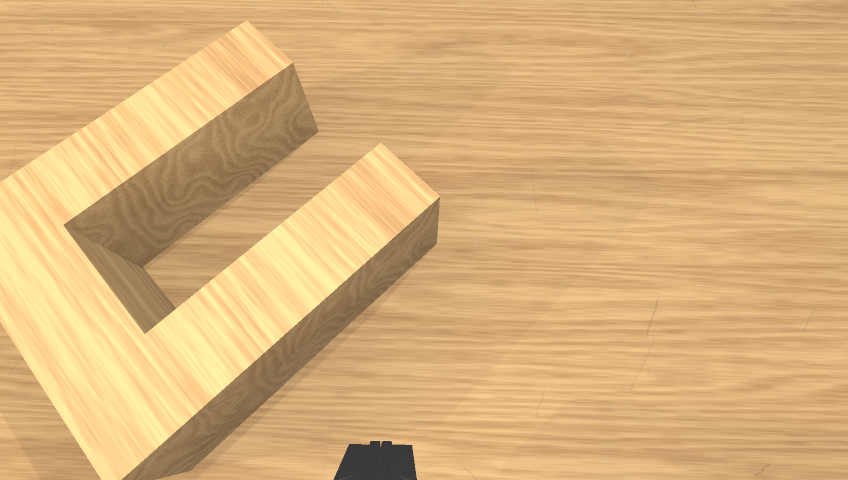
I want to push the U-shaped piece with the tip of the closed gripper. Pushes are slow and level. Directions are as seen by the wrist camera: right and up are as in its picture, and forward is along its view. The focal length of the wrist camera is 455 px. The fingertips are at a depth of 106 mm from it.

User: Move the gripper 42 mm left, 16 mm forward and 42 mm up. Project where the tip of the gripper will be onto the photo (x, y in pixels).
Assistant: [232, 284]

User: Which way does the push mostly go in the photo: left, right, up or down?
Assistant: up

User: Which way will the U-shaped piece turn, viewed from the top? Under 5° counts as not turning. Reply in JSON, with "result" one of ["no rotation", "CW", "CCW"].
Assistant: {"result": "no rotation"}
